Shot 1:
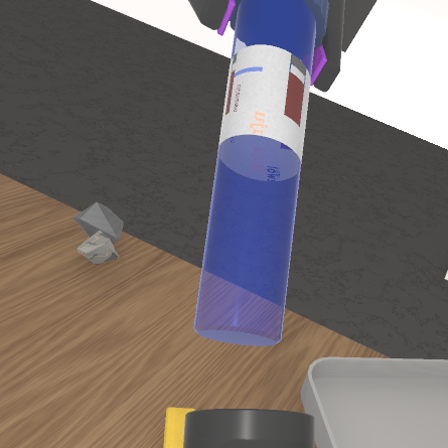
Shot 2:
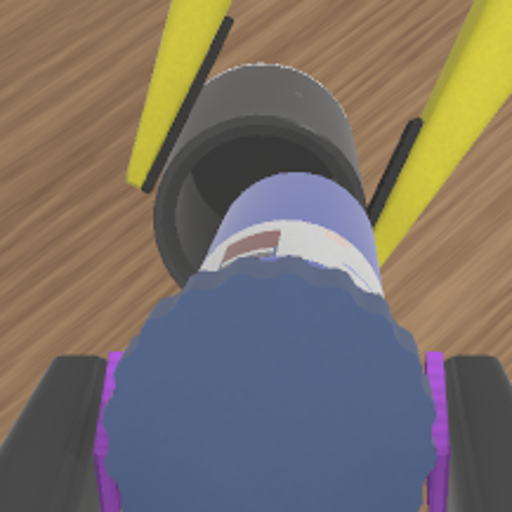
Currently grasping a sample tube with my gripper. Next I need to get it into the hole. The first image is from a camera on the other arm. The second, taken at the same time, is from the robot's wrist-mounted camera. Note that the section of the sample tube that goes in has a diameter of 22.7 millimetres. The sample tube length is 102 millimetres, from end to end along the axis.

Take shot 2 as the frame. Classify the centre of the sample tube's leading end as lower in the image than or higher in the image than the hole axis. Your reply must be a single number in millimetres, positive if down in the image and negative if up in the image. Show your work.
Tip at (296, 250), hole at (260, 222)
Gap along the axis ≈ 19.8 mm
Pushed straight in, it lands at (295, 216)
Its miss has a component of 6.2 px up in the image
Scale that way ≈ 6.31 px/mm
Offset = 6.2 / 6.31 = 1.0 mm
So: -1.0
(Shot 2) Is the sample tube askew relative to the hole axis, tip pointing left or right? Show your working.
Tip at (296, 250)
50 mm back along its center line: (286, 318)
If it were straight, that would be at (300, 368)
The difference has a component of 13.5 px left
At about 8.71 px/mm, that's 13.5 / 8.71 = 1.5 mm
Its rear end leans asin(1.5 / 50) = 2° that way, so its tip points right
So: right
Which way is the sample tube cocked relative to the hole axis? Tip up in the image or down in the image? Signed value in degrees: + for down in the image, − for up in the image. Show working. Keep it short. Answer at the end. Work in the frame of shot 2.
Tip at (296, 250)
50 mm back along its center line: (286, 318)
If it were straight, that would be at (300, 368)
The difference has a component of 48.1 px up in the image
At about 8.25 px/mm, that's 48.1 / 8.25 = 5.8 mm
Its rear end leans asin(5.8 / 50) = 7° that way, so its tip points down in the image
So: 7
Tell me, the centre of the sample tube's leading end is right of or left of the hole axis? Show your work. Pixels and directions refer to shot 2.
Tip at (296, 250), hole at (260, 222)
Gap along the axis ≈ 19.8 mm
Pushed straight in, it lands at (295, 216)
Its miss has a component of 34.6 px right
Scale that way ≈ 6.47 px/mm
Offset = 34.6 / 6.47 = 5.3 mm
So: right
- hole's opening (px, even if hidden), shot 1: (251, 415)
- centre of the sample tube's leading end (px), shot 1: (237, 338)
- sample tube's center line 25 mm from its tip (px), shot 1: (249, 247)
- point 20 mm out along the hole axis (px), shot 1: (254, 341)
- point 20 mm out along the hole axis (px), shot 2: (259, 258)
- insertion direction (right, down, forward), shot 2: [-0.03, -0.37, 0.93]
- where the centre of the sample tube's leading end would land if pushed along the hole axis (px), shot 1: (233, 414)
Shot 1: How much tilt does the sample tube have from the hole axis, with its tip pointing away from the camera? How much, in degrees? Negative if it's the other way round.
5
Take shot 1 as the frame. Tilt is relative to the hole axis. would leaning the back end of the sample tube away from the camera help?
yes
